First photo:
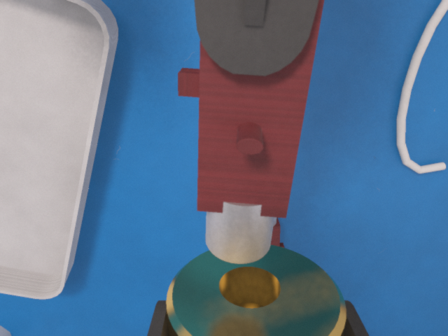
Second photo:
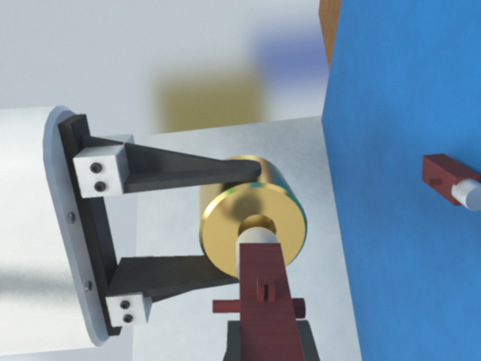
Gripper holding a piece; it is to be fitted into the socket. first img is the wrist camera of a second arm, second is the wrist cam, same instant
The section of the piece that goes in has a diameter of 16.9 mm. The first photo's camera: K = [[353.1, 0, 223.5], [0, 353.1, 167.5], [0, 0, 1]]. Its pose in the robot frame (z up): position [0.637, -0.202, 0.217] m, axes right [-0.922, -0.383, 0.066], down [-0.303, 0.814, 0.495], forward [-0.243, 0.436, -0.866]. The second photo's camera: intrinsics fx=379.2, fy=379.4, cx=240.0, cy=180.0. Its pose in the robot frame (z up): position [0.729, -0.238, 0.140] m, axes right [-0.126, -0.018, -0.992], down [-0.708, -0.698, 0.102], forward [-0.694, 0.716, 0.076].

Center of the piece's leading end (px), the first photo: (237, 242)
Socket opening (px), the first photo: (249, 285)
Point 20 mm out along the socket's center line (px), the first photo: (251, 223)
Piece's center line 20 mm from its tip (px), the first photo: (244, 174)
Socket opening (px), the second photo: (257, 232)
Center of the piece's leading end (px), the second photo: (257, 244)
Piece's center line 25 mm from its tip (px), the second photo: (261, 286)
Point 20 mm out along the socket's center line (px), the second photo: (265, 257)
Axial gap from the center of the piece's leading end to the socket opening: 15.8 mm
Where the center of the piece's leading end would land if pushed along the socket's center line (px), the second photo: (251, 225)
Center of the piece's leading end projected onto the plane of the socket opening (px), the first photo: (236, 291)
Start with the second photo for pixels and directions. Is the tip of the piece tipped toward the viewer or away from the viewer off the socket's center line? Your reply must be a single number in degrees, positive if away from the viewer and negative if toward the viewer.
-2
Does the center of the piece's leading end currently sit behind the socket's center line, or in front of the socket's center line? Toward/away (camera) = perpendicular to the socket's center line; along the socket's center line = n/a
In front
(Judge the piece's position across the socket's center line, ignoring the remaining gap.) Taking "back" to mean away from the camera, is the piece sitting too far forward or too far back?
too far forward
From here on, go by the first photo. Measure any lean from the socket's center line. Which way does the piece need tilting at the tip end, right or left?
Right
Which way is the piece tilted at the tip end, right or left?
Left
